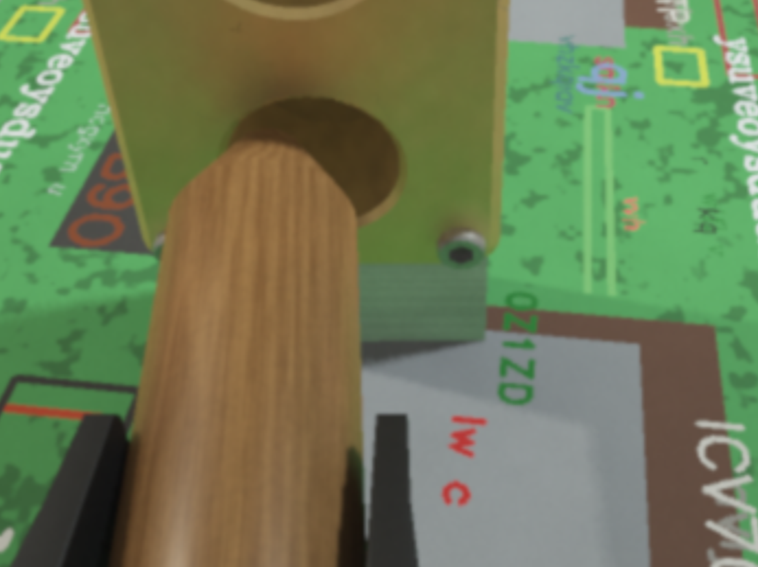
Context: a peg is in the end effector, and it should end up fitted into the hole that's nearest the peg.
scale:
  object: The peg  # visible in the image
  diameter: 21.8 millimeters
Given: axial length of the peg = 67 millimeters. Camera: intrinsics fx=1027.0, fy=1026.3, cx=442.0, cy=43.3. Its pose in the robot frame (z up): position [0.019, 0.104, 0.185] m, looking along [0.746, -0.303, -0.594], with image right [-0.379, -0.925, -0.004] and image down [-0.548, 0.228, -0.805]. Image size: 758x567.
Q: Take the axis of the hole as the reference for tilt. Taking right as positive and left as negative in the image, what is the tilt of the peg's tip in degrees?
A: -5.1°
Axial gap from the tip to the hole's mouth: 1.6 mm
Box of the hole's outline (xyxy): [225, 102, 399, 229]
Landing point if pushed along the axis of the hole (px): (269, 143)
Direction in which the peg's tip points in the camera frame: [-0.09, -0.60, 0.80]
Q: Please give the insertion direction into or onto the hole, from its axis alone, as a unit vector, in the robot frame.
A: [0.93, -0.38, 0.00]
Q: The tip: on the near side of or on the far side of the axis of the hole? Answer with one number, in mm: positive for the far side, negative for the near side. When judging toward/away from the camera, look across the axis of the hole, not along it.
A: -3.3
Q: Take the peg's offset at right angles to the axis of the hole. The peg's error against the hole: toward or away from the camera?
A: Toward
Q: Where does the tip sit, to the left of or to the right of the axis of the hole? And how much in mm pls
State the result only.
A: Left, 6.0 mm
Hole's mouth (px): (312, 168)
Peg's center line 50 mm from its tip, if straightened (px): (190, 537)
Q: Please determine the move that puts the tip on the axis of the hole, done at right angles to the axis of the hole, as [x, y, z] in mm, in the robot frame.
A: [-1.9, -4.8, -4.5]
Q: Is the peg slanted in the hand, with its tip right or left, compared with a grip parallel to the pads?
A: Left
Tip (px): (268, 151)
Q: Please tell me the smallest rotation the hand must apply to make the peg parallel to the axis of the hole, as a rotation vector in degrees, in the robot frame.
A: [0, 0, -5]
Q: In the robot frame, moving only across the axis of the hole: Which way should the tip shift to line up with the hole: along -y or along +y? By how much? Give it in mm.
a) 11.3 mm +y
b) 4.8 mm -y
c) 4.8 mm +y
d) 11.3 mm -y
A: b
